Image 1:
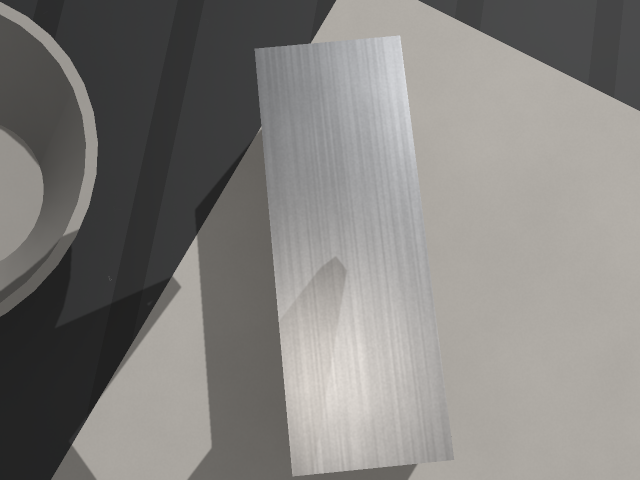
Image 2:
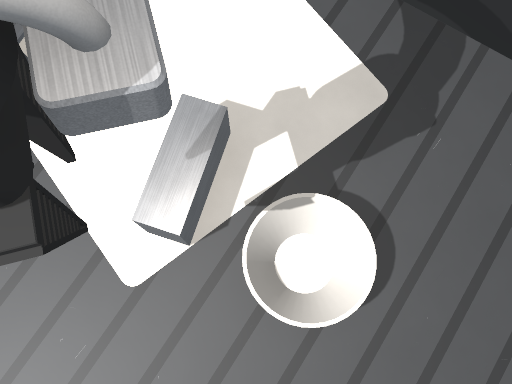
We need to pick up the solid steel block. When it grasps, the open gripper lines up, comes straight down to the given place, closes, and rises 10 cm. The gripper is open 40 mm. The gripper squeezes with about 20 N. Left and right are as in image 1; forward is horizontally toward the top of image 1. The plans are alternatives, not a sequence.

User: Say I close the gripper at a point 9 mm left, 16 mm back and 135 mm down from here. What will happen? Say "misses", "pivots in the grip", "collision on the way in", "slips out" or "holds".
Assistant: slips out

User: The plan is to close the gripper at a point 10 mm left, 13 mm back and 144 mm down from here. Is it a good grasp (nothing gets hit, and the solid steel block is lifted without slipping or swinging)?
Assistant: No.

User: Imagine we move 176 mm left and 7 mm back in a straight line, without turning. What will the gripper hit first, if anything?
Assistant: Nothing

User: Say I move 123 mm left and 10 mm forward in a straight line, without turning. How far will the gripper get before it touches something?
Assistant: All the way

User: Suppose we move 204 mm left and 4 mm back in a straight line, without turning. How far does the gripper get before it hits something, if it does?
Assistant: All the way
